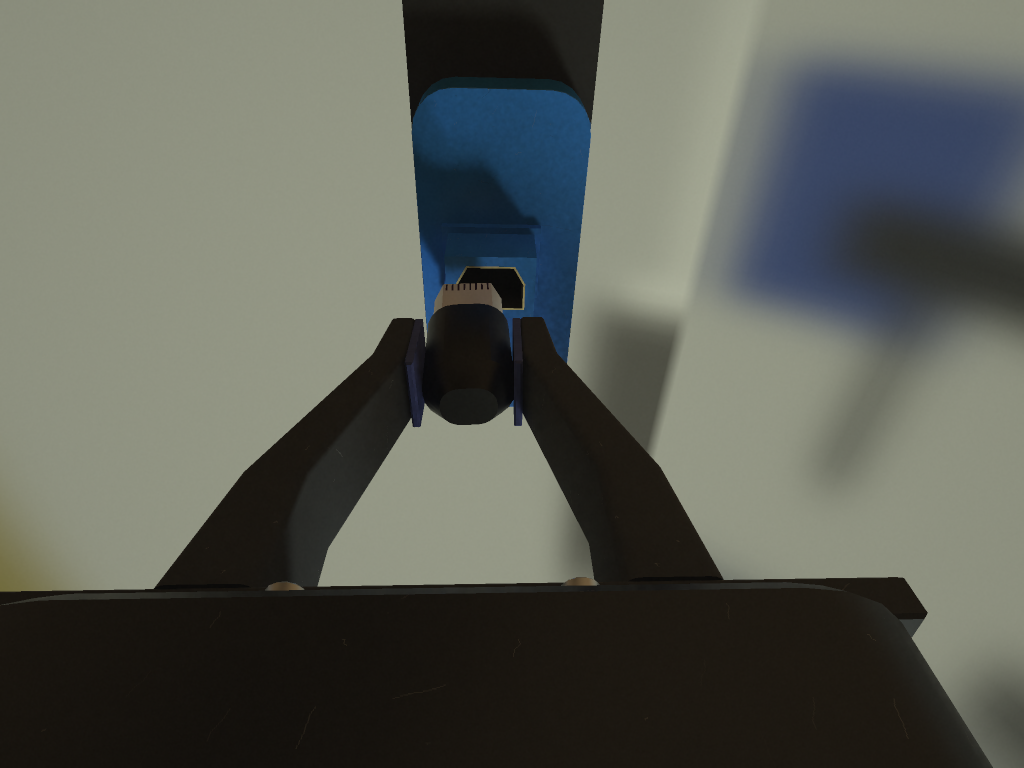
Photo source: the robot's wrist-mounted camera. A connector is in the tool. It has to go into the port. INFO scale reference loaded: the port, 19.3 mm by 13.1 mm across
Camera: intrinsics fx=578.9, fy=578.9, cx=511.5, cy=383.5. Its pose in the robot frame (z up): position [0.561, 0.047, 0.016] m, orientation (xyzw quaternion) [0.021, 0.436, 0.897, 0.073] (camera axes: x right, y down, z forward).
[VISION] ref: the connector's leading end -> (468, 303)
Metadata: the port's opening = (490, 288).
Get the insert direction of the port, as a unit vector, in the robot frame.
[0.16, 0.99, 0.00]
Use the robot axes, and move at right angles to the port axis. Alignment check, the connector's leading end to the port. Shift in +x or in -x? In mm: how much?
6 mm -x
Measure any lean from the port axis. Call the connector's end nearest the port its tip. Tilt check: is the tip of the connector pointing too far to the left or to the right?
left
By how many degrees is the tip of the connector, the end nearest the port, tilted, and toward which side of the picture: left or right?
3° to the left
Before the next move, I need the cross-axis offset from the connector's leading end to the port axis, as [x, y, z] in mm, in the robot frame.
[-6.1, 1.0, -0.1]
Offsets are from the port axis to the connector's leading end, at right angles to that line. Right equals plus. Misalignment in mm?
-6 mm
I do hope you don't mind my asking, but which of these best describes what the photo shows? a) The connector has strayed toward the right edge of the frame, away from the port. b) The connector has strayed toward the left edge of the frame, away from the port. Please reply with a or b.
b
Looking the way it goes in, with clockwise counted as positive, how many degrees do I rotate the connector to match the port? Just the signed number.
+2
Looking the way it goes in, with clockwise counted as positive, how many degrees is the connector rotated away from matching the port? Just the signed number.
-2
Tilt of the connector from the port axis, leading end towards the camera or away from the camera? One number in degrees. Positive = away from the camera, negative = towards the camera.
1
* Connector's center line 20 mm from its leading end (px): (468, 341)
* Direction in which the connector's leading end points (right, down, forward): [-0.06, -0.61, 0.79]
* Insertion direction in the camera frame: [-0.02, -0.62, 0.79]
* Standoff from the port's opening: 9 mm
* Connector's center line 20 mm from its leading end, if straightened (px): (464, 342)
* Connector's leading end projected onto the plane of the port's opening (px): (469, 288)
